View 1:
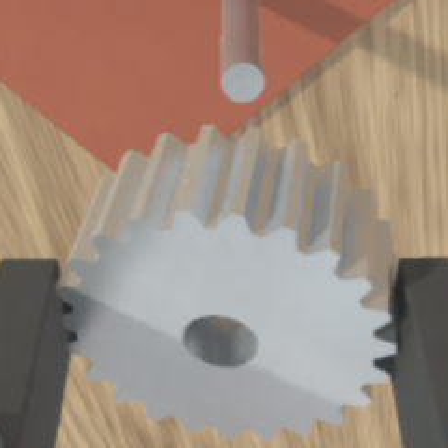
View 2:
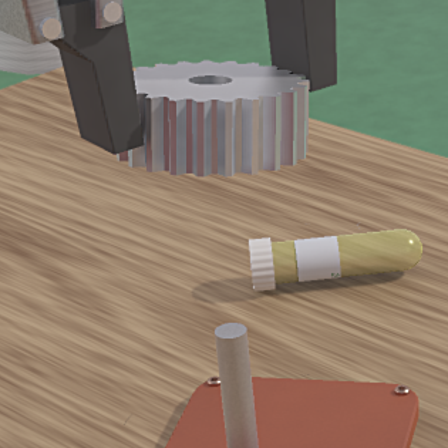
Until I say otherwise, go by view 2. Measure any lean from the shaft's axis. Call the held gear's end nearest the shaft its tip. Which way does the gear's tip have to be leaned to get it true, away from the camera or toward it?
Away
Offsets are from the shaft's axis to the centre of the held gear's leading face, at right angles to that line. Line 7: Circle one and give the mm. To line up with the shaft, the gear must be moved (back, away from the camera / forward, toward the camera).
Forward, toward the camera, 3 mm
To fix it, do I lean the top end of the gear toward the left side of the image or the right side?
Left side
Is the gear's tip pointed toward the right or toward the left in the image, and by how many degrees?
Toward the left, 6°
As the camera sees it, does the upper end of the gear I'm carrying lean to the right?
Yes
